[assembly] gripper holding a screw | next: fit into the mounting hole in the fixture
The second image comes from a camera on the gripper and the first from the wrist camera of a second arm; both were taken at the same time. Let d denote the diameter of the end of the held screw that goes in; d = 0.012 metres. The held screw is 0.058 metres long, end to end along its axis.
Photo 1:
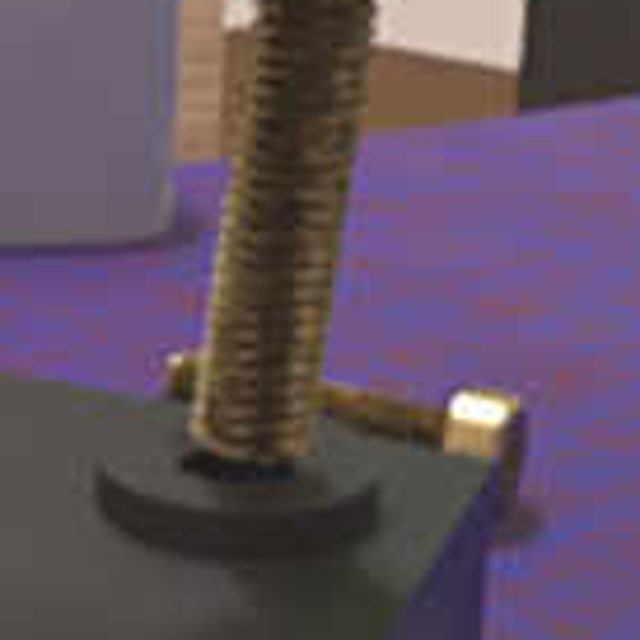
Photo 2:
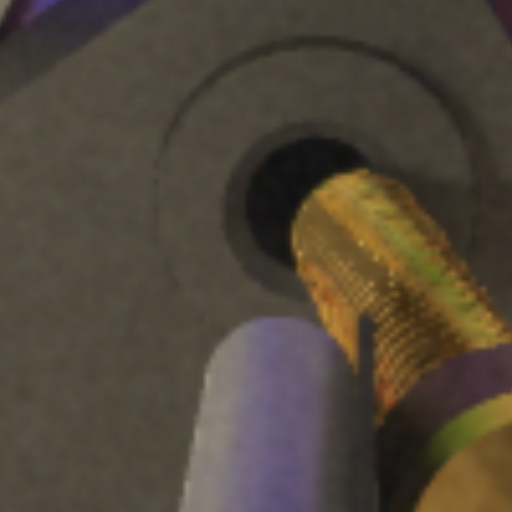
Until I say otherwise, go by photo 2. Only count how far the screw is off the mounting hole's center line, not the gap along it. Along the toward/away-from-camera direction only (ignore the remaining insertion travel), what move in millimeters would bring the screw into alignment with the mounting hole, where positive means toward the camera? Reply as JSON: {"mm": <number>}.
{"mm": 2}
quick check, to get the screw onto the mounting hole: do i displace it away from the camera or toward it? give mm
toward the camera, 2 mm
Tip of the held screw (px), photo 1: (251, 437)
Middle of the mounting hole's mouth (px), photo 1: (239, 450)
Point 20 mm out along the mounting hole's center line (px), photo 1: (250, 256)
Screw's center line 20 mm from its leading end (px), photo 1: (280, 246)
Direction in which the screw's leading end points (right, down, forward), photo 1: [-0.14, 0.95, 0.28]
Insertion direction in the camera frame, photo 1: [-0.06, 0.98, 0.18]
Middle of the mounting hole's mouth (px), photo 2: (317, 213)
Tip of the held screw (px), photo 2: (357, 235)
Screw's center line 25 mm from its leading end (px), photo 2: (420, 340)
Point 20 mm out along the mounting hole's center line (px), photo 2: (326, 293)
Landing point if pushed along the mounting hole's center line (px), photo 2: (355, 225)
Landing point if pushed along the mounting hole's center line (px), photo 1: (250, 463)
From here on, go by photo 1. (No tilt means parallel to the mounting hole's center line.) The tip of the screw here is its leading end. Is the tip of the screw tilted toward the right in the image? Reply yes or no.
no
